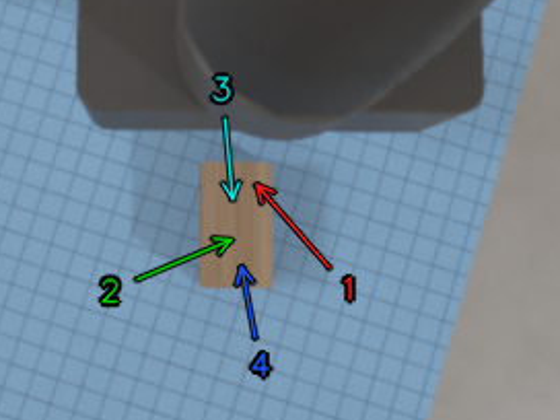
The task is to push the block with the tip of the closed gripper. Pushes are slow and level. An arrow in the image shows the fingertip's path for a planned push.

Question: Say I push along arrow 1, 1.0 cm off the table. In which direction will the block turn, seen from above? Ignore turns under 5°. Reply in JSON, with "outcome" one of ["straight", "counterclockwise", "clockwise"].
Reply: {"outcome": "counterclockwise"}
